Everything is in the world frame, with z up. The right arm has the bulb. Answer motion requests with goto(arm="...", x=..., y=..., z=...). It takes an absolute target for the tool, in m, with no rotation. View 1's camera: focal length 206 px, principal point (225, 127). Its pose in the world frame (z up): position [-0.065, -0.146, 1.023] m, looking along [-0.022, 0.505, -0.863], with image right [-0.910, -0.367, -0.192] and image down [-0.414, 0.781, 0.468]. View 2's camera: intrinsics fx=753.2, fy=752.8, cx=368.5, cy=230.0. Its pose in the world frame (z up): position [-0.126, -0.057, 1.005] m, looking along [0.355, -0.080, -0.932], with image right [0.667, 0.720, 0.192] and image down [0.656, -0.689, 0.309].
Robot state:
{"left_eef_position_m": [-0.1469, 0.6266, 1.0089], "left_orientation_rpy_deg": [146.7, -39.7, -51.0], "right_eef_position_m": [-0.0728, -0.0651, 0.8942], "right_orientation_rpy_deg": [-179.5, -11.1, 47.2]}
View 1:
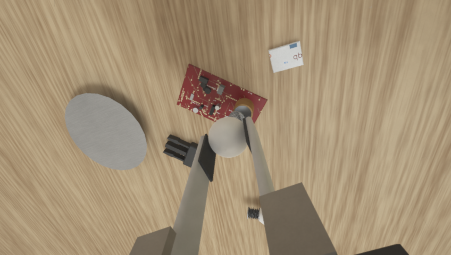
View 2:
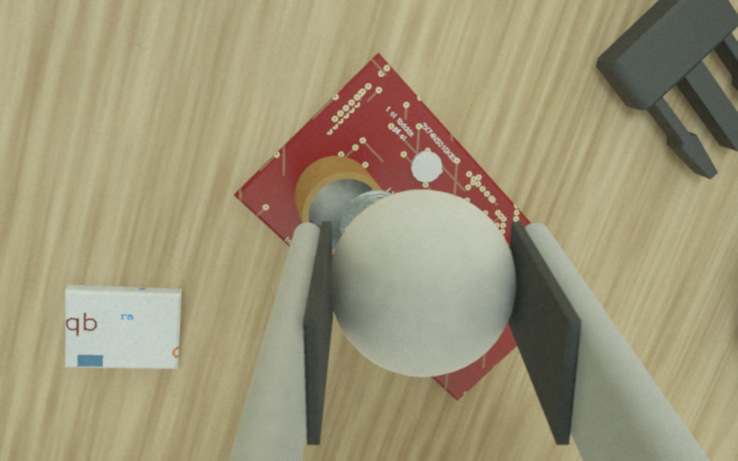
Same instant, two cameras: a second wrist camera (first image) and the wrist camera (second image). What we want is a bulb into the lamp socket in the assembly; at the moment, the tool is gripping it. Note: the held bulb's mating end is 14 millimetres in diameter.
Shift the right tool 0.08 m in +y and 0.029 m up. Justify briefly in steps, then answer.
Now at [-0.0728, -0.0651, 0.8942]
Move by [0.0000, 0.0800, 0.0290]
x: -0.0728 + 0.0000 = -0.0728
y: -0.0651 + 0.0800 = 0.0149
z: 0.8942 + 0.0290 = 0.9232
Final answer: goto(arm="right", x=-0.0728, y=0.0149, z=0.9232)
